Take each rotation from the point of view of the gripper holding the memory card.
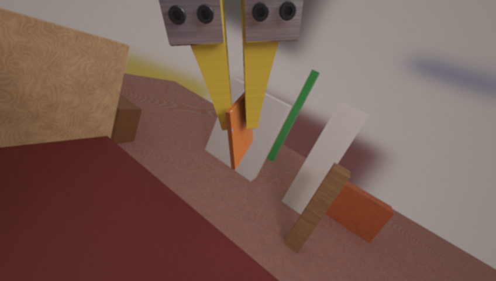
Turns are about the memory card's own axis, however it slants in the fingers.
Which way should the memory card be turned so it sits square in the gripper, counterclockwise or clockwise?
Counterclockwise

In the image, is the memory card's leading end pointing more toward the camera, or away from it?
Away
